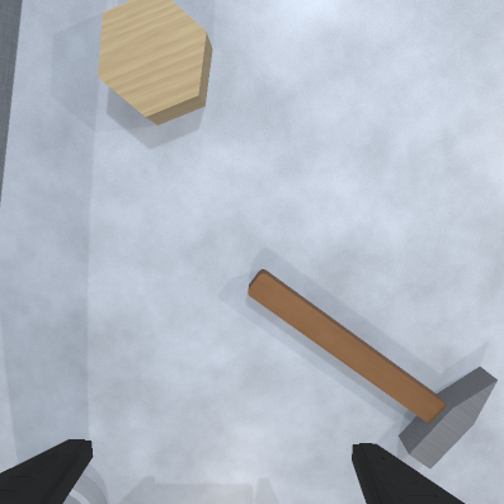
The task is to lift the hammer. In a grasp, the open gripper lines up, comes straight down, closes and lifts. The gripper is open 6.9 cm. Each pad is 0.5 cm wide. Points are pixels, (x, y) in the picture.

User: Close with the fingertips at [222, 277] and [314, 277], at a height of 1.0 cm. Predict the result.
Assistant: It slips out as the fingers close.
